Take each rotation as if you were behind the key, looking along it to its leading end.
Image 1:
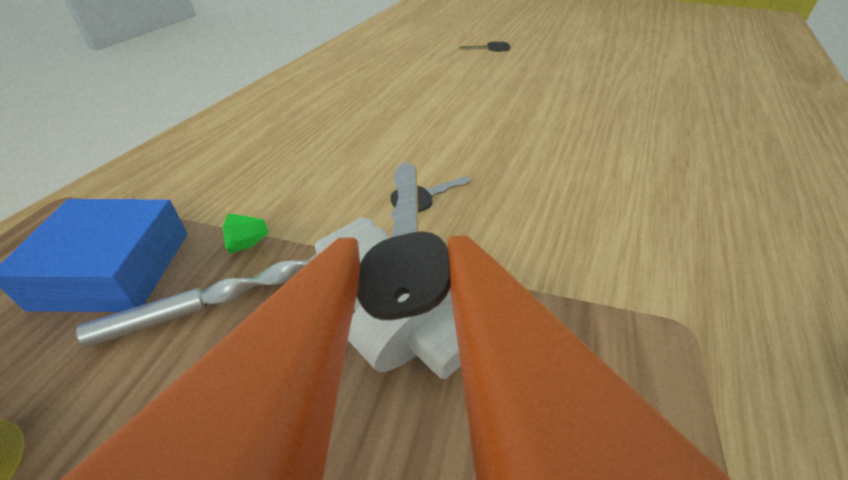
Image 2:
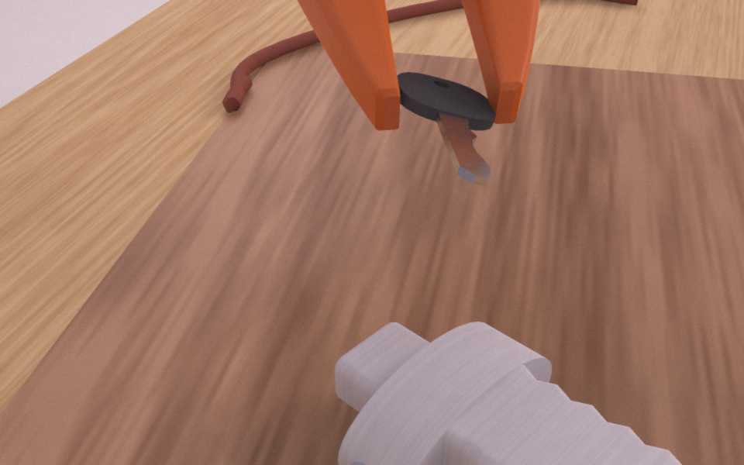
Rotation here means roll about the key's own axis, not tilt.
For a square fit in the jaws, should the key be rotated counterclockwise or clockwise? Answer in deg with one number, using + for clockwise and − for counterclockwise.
18
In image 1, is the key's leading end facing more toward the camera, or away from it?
Away
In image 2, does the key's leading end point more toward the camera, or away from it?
Toward
